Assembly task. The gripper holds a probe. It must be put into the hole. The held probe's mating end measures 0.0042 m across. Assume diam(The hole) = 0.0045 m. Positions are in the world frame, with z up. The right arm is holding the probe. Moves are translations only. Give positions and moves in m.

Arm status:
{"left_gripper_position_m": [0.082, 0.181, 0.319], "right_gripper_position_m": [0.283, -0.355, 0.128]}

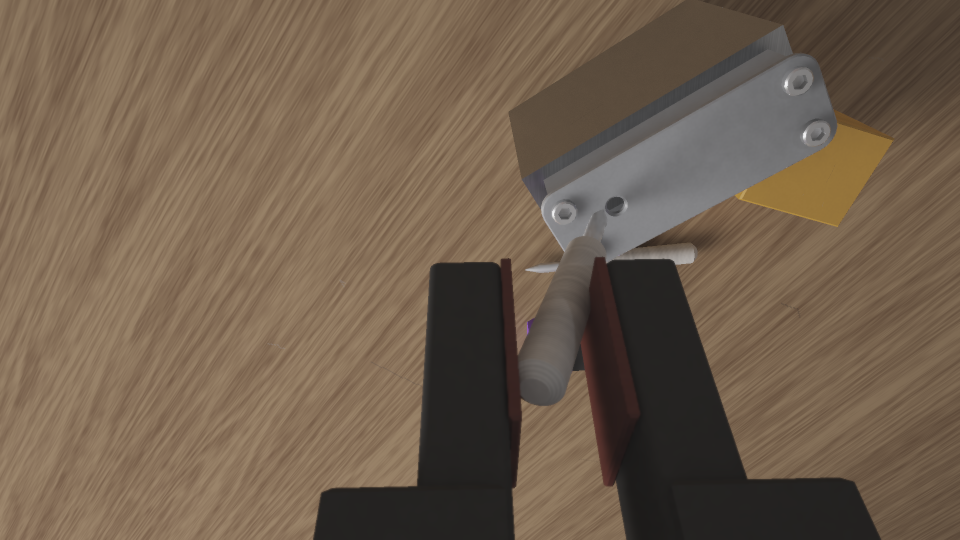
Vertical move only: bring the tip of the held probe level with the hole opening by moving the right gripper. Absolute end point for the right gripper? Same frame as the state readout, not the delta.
[0.283, -0.355, 0.128]
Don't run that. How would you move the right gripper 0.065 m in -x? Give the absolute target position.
[0.218, -0.355, 0.128]
